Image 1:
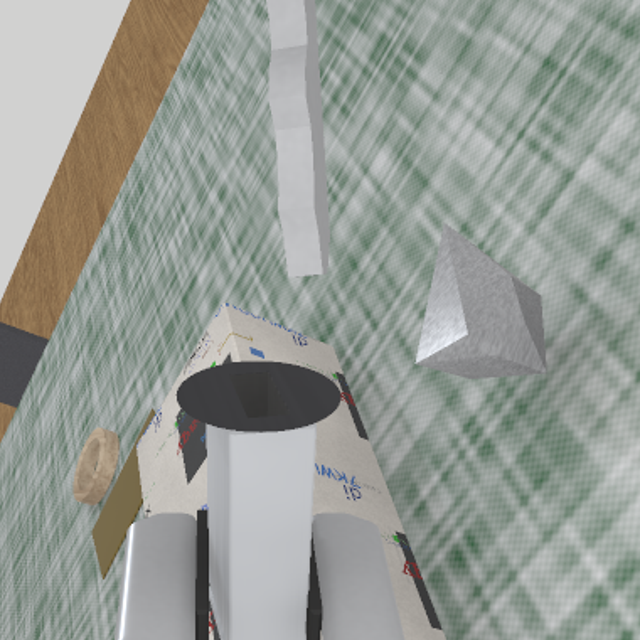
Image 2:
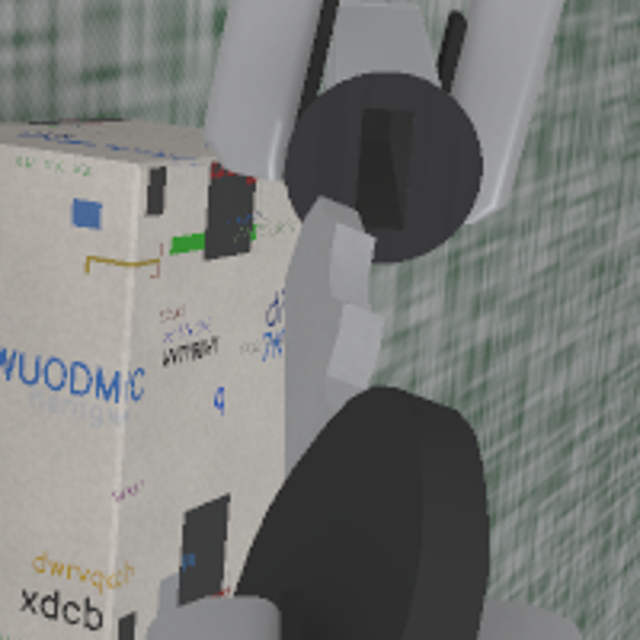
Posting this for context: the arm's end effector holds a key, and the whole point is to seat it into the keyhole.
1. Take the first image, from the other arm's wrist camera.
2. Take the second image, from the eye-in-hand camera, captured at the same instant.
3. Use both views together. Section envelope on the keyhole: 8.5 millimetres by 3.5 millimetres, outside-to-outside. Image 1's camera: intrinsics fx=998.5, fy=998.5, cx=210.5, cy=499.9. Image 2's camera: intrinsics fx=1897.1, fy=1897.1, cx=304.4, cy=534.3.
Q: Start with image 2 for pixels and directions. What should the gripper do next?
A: Tilt the key's rear end 2 degrees right and 20 degrees towards the camera, pivoting on its leading end. Twist it 24 degrees counterclockwise, as seen from its rear end. Shift the key 4 mm right and 1 mm away from the camera. Then guide it straight in.
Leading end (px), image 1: [308, 275]
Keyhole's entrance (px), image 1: [258, 394]
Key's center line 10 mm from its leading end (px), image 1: [299, 142]
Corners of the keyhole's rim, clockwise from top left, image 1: [228, 375], [268, 372], [290, 415], [247, 418]
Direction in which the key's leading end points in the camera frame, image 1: [0.09, 0.98, 0.20]
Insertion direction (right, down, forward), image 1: [0.01, 0.85, 0.52]
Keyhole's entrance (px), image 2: [383, 170]
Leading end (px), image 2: [330, 216]
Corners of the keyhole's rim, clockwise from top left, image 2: [362, 108], [414, 111], [403, 230], [353, 227]
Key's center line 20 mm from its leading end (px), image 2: [336, 438]
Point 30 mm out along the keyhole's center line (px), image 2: [407, 336]
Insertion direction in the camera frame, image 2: [-0.01, -0.47, 0.88]
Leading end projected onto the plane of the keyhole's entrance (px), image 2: [327, 169]
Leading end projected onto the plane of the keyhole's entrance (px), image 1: [303, 389]
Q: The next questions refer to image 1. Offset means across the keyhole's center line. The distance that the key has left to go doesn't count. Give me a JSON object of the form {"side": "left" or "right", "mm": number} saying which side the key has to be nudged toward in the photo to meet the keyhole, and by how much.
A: {"side": "left", "mm": 4}
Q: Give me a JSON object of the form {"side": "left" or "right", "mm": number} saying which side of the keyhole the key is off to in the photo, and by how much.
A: {"side": "right", "mm": 4}
